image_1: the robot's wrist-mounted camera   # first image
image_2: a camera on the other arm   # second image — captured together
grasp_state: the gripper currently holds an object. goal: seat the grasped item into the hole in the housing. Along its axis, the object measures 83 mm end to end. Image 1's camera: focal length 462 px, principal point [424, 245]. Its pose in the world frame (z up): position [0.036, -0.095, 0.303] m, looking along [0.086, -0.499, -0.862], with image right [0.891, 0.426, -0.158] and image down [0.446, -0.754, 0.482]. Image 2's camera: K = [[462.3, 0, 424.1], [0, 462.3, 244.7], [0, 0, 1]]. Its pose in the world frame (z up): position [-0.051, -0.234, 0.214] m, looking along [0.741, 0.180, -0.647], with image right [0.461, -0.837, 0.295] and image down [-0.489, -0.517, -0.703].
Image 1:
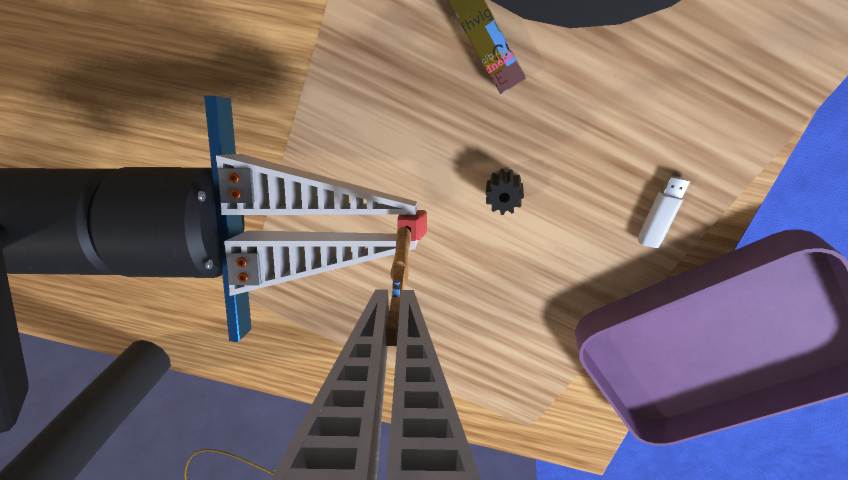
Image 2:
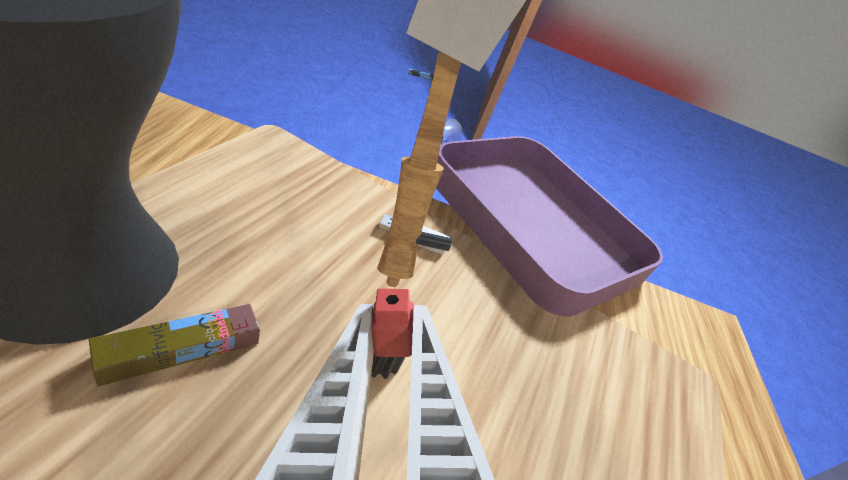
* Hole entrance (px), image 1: [407, 229]
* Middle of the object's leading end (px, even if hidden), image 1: [404, 233]
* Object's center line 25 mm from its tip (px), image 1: [401, 256]
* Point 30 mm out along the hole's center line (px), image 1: [392, 243]
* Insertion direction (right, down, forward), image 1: [0.17, -0.22, 0.96]
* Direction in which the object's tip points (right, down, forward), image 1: [0.00, -0.43, 0.90]
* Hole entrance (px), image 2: [392, 299]
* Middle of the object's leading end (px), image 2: [392, 283]
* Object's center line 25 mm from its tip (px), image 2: [409, 214]
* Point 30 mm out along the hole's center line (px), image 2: [389, 227]
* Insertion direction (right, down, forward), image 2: [-0.02, 0.73, 0.68]
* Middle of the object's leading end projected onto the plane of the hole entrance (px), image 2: [392, 299]
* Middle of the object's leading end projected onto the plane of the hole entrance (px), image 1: [407, 230]
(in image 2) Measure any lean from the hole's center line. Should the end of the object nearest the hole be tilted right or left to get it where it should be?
right
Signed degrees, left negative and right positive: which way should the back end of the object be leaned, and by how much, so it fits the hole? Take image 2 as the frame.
-13°
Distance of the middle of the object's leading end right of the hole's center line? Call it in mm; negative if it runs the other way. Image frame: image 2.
0.2
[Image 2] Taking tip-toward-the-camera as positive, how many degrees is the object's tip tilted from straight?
8 degrees
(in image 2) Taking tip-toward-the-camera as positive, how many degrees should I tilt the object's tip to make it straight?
-8 degrees
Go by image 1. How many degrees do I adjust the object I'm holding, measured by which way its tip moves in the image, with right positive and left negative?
9°
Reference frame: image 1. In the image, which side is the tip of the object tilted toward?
Left
